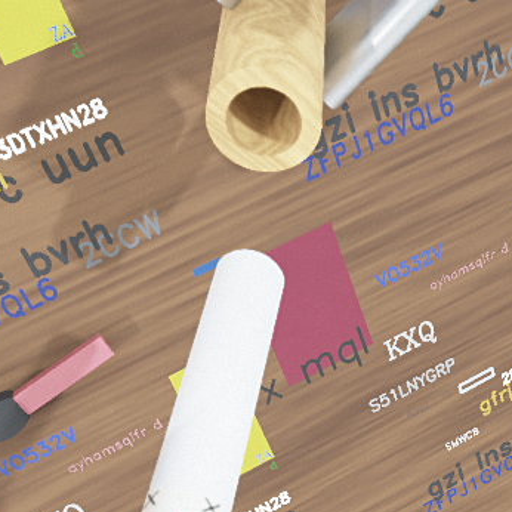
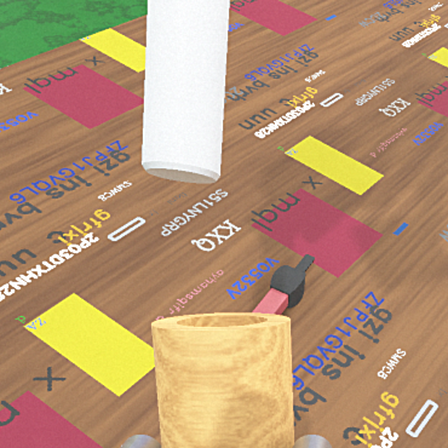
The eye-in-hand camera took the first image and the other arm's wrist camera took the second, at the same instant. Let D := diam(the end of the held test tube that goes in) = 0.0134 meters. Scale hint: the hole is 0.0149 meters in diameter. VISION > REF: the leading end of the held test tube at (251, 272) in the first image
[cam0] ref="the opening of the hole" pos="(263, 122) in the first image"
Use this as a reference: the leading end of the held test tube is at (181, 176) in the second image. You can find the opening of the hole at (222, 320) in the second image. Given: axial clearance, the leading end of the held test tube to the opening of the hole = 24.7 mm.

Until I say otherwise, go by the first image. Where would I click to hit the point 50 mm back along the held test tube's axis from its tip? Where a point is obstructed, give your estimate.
(189, 503)
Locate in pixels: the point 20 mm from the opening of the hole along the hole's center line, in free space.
(256, 193)
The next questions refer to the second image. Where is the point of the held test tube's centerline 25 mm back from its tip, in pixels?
(188, 29)
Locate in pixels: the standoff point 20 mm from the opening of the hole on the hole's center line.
(215, 197)
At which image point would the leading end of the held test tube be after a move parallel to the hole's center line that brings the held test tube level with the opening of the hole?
(191, 312)
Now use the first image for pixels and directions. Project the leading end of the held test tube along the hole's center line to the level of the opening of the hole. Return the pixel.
(259, 186)
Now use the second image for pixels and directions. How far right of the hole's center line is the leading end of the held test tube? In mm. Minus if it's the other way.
-5
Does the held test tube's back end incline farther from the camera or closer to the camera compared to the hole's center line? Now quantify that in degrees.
Farther, 3.3 degrees
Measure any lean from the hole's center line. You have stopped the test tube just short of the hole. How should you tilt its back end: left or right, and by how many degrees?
Left, 6.4°
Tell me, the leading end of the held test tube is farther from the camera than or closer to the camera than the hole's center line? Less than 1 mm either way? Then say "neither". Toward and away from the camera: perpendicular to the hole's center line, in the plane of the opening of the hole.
Farther
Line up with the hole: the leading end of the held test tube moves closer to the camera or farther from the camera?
Closer
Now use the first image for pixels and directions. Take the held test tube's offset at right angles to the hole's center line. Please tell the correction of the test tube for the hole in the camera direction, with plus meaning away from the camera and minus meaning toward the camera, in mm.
-15 mm
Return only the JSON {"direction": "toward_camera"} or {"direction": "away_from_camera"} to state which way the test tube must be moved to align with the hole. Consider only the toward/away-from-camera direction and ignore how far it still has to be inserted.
{"direction": "toward_camera"}
